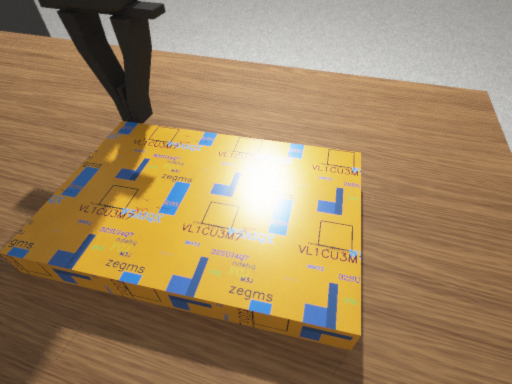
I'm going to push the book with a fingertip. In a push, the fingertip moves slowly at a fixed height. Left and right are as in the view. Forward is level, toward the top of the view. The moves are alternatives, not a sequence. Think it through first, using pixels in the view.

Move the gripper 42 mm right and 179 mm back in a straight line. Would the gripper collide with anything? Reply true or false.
Path of the gripper's tip: (138, 117) to (128, 297)
Height above the table: 16 mm to 16 mm
After 7 mm, a finger hits the book at (138, 123).
Answer: true

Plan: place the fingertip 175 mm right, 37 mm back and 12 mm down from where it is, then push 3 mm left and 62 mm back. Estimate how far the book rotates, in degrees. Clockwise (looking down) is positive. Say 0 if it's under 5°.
Center of mass: (207, 206)
Path: (325, 149) to (333, 200)
Looking along the push, its line passes 93 mm left of the center of mass.
Pushing on the left turns it clockwise.
Answer: 19

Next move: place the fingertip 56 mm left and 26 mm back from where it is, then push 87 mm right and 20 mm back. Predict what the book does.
Center of mass: (207, 206)
Path: (69, 134) to (160, 147)
Looking along the push, its line passes 51 mm left of the center of mass.
Pushing on the left turns it clockwise.
Answer: It slides, and turns clockwise by about 10° (seen from above).
